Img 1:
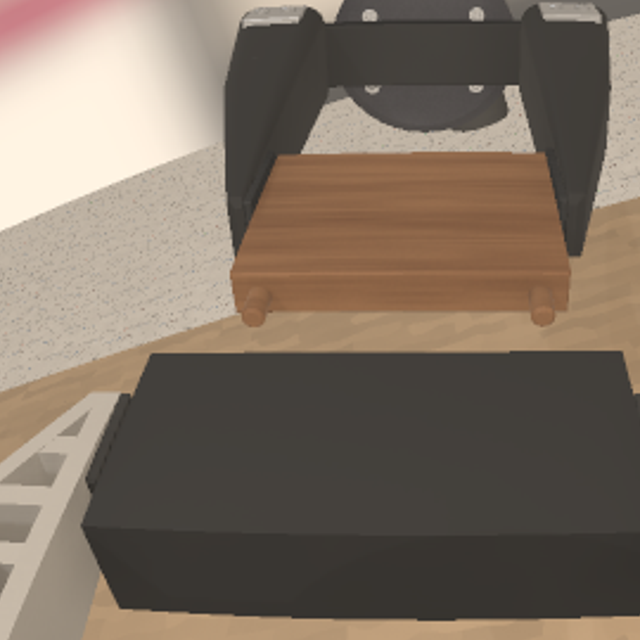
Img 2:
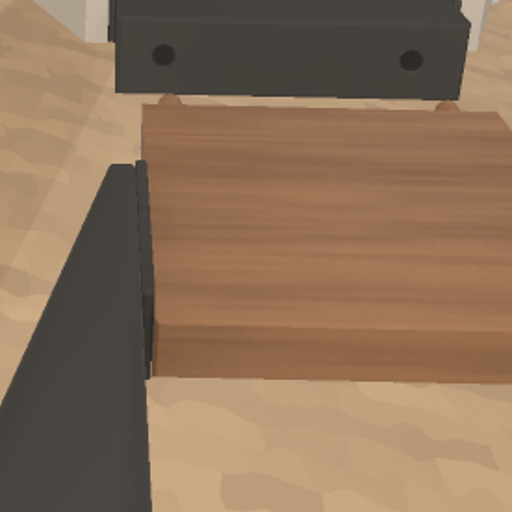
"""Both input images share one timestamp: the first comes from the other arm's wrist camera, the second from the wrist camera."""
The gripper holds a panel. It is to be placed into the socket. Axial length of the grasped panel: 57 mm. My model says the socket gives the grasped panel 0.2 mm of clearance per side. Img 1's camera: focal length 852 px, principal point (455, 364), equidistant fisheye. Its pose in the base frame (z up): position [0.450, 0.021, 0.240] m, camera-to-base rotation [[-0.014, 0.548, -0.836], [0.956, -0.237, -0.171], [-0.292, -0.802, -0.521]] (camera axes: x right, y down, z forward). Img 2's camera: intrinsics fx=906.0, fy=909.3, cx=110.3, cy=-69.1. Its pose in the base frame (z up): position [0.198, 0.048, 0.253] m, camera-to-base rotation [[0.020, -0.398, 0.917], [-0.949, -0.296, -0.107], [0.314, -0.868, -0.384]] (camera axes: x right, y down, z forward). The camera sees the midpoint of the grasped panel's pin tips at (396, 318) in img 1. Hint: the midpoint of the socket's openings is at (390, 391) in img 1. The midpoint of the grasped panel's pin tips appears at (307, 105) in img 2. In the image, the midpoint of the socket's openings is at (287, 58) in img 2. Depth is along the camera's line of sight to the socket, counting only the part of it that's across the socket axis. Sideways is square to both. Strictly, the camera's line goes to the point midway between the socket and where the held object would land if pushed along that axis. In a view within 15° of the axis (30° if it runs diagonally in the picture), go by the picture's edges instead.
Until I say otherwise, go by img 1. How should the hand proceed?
It's lined up and straight, so push it straight in.

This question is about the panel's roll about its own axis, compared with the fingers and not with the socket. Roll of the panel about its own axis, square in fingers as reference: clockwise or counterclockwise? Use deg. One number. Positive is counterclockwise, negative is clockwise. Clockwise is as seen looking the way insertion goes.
0
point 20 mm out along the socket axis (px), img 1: (396, 312)
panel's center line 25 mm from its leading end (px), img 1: (403, 241)
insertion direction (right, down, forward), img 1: [0.01, 0.62, -0.78]
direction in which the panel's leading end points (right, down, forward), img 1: [0.00, 0.62, -0.78]
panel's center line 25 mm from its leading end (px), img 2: (341, 190)
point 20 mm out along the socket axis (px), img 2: (309, 111)
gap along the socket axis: 18.2 mm
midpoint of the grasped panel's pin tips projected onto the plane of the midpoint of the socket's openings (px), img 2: (287, 58)
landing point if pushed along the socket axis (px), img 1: (390, 391)
